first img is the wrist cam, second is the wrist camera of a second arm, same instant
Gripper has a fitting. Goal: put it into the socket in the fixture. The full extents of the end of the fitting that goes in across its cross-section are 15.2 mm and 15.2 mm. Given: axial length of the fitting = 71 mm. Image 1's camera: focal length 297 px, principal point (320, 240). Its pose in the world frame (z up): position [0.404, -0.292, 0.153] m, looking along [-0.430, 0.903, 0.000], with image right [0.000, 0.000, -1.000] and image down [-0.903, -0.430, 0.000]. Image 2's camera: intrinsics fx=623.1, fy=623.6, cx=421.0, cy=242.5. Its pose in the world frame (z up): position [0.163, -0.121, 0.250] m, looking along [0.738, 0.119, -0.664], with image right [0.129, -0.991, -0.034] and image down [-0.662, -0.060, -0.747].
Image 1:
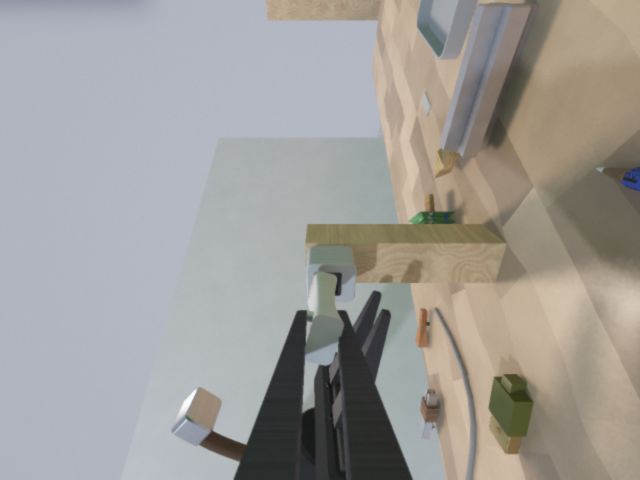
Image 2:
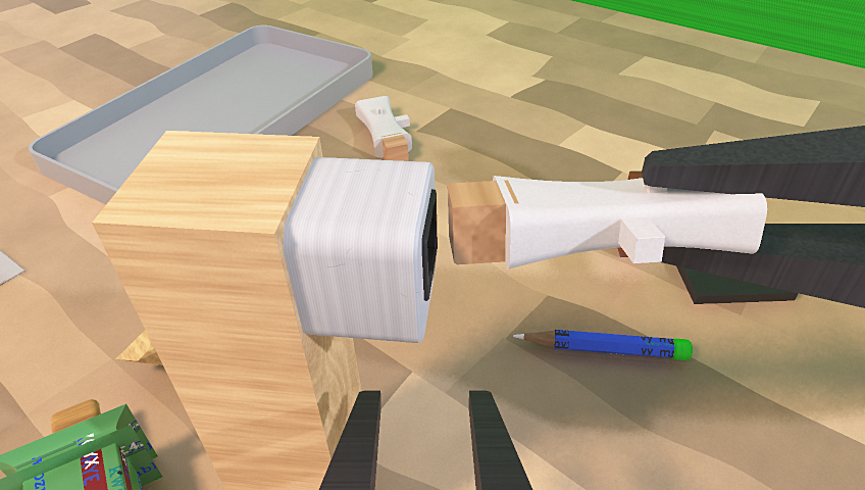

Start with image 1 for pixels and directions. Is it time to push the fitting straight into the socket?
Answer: Not yet. Tilt the fitting's back end 11 degrees to the far side, pivoting on its leading end. Twist it 15 degrees counterclockwise, as seen from its back end. Shift the fitting 4.2 mm right and 3.7 mm to the far side. Then push it straight in.
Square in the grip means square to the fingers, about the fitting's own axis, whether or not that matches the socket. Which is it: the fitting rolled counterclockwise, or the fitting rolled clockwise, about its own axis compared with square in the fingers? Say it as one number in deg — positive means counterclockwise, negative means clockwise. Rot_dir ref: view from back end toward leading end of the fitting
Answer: -15
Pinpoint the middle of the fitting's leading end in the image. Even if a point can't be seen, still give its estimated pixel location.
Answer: (322, 283)
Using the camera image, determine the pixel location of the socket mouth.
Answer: (327, 284)
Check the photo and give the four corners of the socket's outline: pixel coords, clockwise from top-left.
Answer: (317, 275), (338, 275), (338, 293), (317, 293)
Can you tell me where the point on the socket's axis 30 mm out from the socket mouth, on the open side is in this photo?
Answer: (328, 310)
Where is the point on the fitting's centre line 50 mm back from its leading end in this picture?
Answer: (322, 319)
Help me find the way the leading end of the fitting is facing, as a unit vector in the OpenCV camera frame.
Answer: [0.00, -0.26, 0.97]
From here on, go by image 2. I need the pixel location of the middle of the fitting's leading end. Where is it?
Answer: (450, 223)
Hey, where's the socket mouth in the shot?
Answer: (432, 245)
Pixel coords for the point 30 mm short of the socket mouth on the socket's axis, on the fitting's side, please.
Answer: (555, 252)
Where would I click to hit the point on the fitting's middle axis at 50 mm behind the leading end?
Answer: (650, 211)
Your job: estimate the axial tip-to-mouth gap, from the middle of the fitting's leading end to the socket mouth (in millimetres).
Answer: 4.2 mm
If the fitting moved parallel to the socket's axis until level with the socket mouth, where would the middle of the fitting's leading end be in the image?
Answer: (433, 222)
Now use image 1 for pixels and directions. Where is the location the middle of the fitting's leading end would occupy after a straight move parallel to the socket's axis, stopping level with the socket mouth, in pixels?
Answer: (322, 280)
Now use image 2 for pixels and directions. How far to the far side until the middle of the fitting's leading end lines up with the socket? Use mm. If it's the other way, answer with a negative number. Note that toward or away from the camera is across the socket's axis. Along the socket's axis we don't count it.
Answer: 0.1
